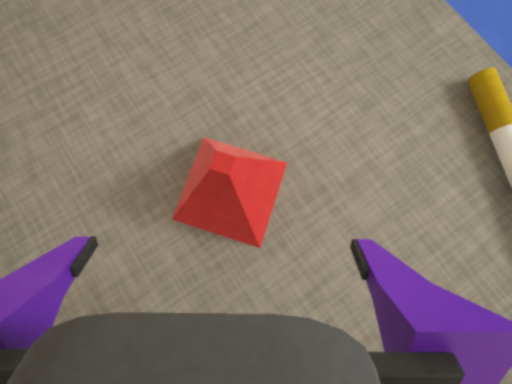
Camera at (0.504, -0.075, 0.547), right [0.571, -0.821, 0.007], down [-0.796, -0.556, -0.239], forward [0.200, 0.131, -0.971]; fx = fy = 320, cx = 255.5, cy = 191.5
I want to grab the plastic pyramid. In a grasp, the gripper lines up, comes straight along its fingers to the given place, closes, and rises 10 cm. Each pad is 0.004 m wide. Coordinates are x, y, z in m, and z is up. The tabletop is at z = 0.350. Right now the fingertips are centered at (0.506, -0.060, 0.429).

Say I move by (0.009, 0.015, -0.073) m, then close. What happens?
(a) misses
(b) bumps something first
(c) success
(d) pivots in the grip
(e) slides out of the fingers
e

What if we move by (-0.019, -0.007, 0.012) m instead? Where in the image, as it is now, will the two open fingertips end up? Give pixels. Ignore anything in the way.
(55, 299) and (350, 302)
